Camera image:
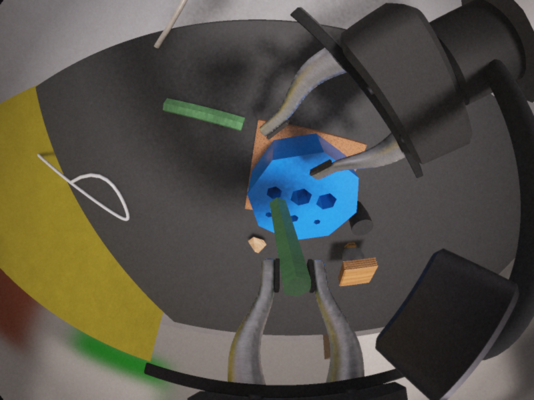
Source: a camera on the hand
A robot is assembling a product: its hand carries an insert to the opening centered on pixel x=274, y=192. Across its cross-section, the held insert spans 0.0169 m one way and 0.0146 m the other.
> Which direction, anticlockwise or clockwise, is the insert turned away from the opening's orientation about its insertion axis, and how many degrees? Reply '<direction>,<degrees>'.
anticlockwise,18
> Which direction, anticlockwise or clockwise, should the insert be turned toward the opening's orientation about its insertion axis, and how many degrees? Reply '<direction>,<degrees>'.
clockwise,18
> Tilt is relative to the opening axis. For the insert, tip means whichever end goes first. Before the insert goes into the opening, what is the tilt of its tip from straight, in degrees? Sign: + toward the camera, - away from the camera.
-14°
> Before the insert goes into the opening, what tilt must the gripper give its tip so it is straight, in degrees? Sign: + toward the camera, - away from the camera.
+14°
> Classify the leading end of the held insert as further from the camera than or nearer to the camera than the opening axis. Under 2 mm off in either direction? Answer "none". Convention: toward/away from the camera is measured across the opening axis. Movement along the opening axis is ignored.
Nearer
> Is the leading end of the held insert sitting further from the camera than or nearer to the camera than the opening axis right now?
Nearer
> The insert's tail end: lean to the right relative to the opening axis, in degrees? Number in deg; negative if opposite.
+6
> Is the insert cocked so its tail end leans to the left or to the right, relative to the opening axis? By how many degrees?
Right, 6°
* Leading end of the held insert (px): (278, 205)
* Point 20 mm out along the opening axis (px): (273, 205)
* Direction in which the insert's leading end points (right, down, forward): [-0.07, -0.43, 0.90]
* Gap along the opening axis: 31.7 mm
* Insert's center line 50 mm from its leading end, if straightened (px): (277, 250)
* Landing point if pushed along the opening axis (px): (278, 185)
